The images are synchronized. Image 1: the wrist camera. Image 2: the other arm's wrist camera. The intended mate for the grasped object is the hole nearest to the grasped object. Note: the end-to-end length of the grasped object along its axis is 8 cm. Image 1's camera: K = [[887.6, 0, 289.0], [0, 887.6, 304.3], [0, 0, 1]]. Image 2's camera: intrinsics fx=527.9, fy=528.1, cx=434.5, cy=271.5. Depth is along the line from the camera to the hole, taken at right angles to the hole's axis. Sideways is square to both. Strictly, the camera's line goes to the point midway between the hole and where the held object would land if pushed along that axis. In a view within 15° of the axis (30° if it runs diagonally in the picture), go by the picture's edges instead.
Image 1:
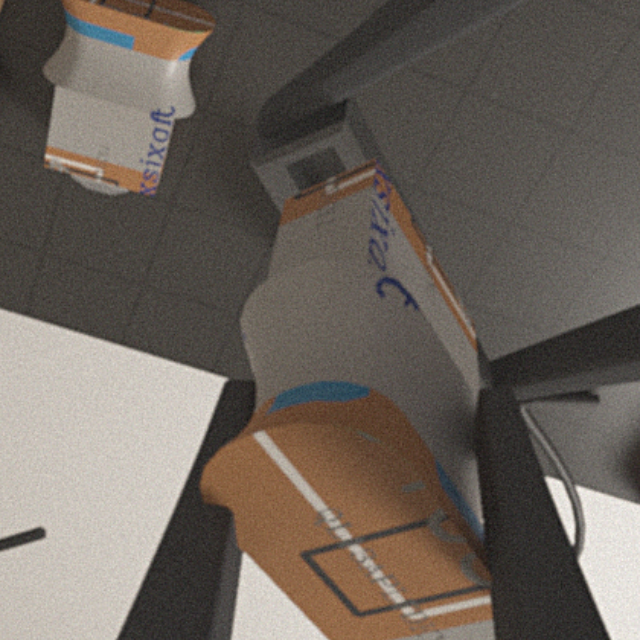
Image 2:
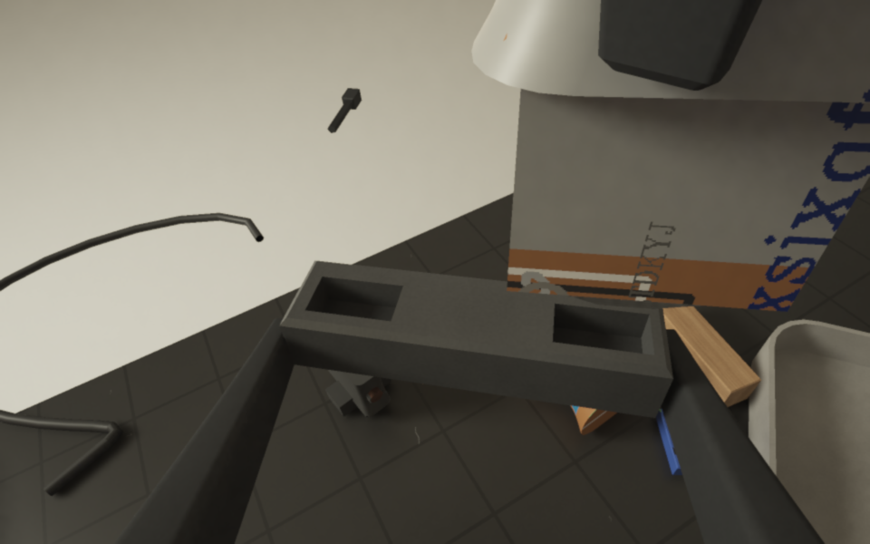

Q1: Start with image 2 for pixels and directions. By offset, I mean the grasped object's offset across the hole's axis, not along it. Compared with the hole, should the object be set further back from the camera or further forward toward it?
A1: Further back
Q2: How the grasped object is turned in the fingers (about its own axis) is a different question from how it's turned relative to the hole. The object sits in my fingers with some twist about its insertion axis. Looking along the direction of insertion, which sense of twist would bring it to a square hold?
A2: Clockwise
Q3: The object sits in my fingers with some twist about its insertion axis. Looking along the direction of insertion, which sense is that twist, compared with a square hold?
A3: Counterclockwise
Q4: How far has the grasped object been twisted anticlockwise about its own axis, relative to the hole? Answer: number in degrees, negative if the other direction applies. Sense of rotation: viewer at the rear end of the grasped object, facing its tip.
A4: 3
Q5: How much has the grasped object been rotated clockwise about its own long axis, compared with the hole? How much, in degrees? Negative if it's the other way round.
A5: -3
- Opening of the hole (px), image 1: [330, 195]
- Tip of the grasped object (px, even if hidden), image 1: [385, 238]
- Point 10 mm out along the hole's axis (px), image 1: [327, 218]
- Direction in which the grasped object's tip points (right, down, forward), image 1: [0.12, -0.63, 0.77]
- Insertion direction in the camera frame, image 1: [0.11, -0.62, 0.77]
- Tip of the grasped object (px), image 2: [624, 296]
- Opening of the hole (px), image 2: [602, 327]
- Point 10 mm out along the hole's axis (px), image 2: [609, 299]
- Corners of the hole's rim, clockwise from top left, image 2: [554, 303], [649, 314], [654, 355], [552, 342]
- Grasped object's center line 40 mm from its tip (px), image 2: [682, 94]
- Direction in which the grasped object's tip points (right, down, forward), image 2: [0.04, 0.73, 0.68]
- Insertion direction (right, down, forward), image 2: [0.04, 0.73, 0.69]
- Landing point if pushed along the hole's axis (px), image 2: [600, 377]
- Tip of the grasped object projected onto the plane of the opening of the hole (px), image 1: [388, 175]
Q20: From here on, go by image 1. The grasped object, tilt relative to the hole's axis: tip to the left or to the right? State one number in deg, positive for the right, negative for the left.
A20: 0
